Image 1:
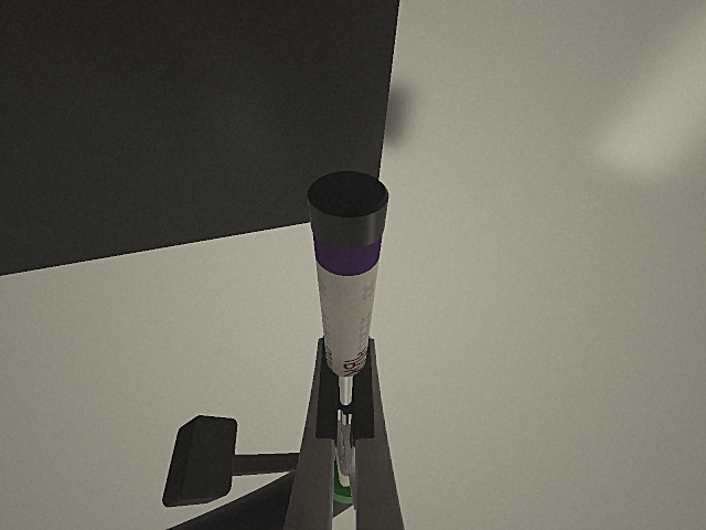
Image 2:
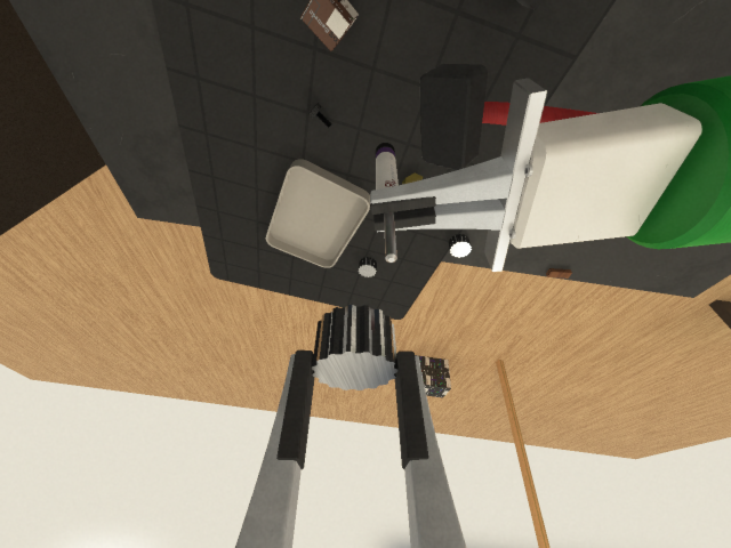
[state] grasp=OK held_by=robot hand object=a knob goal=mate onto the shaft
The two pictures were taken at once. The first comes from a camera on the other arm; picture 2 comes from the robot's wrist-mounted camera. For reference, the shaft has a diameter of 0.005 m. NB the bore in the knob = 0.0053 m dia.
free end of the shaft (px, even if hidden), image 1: (345, 399)
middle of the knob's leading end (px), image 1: (353, 388)
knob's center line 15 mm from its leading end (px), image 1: (352, 398)
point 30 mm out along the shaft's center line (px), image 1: (345, 418)
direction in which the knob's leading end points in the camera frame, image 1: [0.04, -0.71, -0.71]
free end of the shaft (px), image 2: (391, 260)
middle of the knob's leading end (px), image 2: (355, 328)
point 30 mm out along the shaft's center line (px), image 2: (394, 319)
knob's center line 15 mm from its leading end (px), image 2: (355, 366)
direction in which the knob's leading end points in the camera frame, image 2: [-0.01, -0.72, 0.70]
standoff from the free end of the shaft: 29.5 mm
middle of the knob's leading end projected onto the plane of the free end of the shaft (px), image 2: (358, 270)
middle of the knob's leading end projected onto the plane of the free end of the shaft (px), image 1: (355, 366)
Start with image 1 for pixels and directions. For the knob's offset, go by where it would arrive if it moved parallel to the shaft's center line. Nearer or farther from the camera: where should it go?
nearer
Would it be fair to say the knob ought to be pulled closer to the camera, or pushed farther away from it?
pulled
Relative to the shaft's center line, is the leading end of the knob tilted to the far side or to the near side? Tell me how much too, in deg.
far side, 1.9°
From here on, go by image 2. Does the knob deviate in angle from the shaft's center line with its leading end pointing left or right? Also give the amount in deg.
left, 1.7°
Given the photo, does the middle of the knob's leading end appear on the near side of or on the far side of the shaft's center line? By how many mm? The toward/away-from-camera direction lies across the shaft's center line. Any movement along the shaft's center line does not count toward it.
far side, 6.4 mm
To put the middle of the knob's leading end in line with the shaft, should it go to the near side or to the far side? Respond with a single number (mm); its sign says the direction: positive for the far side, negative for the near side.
-6.4
